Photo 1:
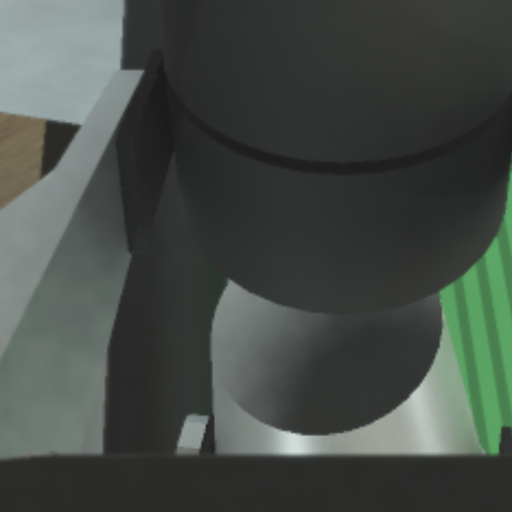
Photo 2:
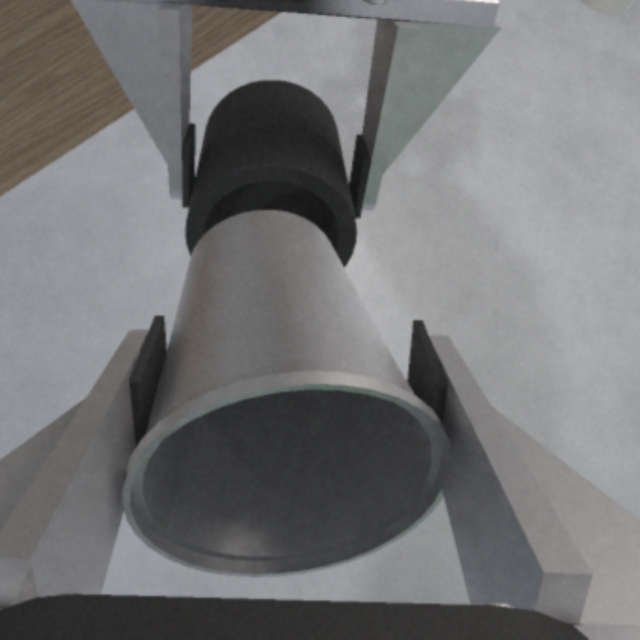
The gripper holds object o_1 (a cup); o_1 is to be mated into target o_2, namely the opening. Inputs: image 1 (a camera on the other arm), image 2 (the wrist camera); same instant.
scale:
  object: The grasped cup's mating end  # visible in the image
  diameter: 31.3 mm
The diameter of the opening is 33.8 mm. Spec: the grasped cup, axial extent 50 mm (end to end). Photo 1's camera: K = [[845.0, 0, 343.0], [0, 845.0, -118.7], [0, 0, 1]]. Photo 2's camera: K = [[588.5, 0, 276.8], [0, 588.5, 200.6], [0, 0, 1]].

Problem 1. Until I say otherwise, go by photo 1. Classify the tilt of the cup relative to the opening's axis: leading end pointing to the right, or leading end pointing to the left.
left
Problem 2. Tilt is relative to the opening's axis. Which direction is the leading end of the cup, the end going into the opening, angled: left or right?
left
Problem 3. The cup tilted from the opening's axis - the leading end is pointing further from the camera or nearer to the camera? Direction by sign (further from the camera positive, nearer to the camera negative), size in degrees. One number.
1
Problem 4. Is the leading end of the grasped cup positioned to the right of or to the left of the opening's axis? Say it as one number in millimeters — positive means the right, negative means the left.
-2.4
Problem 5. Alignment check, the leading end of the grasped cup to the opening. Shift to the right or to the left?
right
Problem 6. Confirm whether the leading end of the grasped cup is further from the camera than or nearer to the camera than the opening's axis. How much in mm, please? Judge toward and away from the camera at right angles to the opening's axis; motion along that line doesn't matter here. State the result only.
nearer, 6.6 mm
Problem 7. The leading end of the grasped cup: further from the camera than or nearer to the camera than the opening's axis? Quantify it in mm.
nearer, 6.6 mm
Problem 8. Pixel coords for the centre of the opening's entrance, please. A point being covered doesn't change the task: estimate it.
(343, 170)
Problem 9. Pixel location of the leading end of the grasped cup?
(326, 317)
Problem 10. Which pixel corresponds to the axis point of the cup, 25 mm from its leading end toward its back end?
(344, 433)
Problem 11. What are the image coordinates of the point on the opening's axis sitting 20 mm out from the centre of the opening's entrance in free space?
(343, 275)
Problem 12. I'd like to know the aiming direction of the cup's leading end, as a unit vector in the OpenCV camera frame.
[-0.10, -0.90, -0.42]
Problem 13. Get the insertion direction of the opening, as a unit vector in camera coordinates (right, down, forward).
[0.00, -0.90, -0.44]
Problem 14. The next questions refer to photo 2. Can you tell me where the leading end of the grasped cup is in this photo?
(262, 270)
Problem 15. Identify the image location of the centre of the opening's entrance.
(271, 238)
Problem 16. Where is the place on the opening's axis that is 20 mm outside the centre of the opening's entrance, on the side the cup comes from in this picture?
(271, 294)
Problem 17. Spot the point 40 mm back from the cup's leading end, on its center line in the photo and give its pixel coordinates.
(284, 435)
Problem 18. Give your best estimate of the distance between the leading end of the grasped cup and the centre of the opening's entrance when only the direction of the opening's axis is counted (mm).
20.0 mm
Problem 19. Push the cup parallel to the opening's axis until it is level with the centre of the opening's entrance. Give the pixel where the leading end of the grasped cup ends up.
(263, 216)
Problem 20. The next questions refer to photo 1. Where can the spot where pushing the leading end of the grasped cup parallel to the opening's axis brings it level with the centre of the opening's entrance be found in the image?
(325, 210)
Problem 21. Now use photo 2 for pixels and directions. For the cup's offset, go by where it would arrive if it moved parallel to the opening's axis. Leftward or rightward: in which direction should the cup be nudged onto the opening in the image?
Rightward
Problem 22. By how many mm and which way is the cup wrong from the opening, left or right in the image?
1.9 mm left
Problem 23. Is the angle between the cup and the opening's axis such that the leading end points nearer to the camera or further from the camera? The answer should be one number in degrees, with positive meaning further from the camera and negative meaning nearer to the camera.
1
